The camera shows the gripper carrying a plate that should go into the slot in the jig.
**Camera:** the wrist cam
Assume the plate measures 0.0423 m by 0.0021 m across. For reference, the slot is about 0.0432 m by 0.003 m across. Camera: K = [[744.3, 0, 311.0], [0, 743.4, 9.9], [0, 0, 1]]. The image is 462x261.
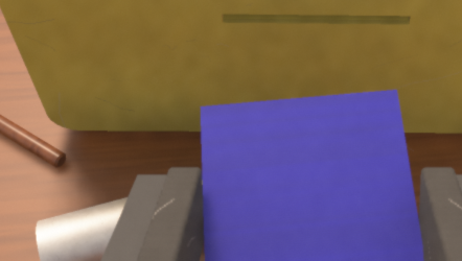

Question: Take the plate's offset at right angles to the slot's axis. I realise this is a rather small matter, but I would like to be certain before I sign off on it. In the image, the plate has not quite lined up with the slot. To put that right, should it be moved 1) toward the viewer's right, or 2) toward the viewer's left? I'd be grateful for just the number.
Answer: 1

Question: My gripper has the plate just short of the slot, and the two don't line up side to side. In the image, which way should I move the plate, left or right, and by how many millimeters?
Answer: Right, 4 mm

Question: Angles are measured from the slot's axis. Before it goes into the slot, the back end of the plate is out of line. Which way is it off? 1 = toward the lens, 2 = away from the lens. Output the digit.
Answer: 2

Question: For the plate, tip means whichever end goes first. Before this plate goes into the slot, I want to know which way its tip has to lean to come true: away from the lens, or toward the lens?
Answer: Away from the lens

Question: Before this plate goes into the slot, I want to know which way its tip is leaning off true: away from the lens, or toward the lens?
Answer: Toward the lens

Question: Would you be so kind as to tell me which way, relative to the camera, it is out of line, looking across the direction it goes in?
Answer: Away from the camera

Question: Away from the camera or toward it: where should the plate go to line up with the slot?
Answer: Toward it

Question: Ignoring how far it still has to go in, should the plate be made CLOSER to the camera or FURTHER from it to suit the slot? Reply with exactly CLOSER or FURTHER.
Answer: CLOSER

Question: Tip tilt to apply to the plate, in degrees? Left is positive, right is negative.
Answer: -5°

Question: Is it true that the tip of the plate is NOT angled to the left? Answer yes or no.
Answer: no

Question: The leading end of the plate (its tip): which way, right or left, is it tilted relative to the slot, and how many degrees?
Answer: Left, 5°
